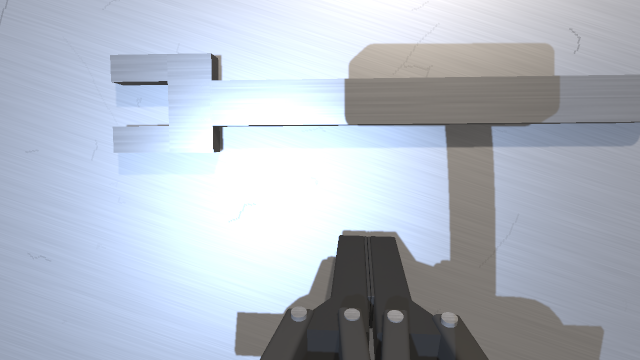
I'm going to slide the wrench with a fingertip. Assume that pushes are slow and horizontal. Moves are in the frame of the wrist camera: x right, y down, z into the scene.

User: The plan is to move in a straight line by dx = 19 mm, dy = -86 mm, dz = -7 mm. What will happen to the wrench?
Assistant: It slides, and turns counterclockwise by about 25° (seen from above).

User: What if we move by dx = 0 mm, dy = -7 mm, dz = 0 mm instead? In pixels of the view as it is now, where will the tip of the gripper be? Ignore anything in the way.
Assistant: [366, 231]
